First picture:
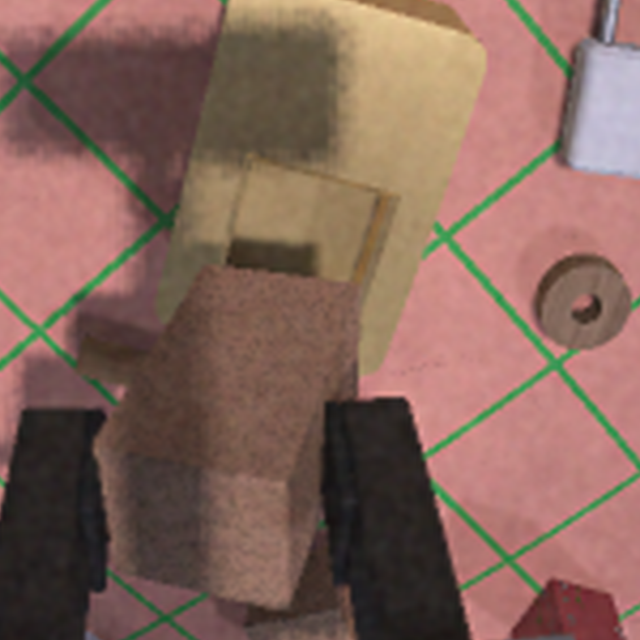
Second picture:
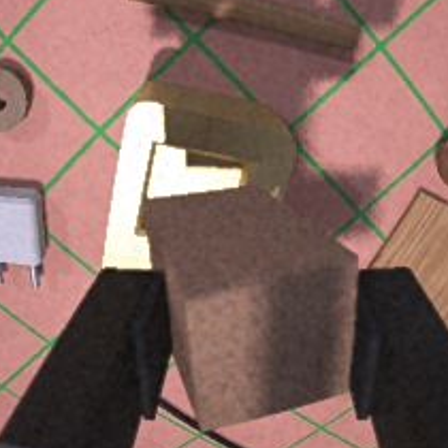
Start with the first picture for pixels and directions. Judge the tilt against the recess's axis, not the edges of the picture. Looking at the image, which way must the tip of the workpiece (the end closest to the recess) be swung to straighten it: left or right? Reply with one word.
left

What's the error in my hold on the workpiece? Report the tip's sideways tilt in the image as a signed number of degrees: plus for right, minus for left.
12°

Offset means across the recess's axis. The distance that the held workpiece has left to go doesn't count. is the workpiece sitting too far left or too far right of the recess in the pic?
too far left

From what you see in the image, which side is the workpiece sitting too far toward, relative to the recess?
The left

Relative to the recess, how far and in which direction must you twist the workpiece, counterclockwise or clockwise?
Twist it 15° clockwise.

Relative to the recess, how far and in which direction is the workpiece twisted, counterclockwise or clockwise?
It's twisted 15° counterclockwise.

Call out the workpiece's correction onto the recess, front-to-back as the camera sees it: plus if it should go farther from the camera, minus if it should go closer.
-4 mm

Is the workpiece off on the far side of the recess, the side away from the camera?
Yes

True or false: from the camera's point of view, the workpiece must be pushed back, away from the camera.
False

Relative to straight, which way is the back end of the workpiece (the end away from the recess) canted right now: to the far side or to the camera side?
Far side

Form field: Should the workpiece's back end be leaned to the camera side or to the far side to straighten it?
The back end should be leaned 9° to the camera side.

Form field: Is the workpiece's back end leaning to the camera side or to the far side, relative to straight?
The back end leans 9° to the far side.
